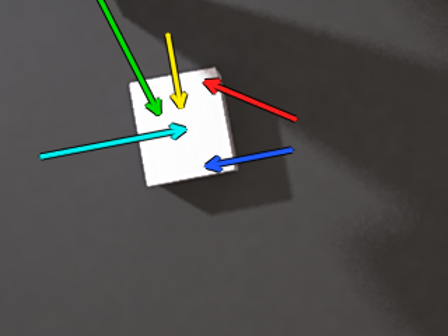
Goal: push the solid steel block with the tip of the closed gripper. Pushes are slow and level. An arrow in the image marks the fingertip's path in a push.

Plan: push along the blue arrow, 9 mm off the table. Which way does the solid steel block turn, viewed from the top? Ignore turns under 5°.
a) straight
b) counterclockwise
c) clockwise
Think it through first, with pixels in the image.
The push goes from [291, 149] to [207, 165].
In the image, it goes mostly left.
The center of mass is at [185, 128].
The push's line passes below the center of mass.
Pushing left, below the center of mass, turns it clockwise.
Answer: c
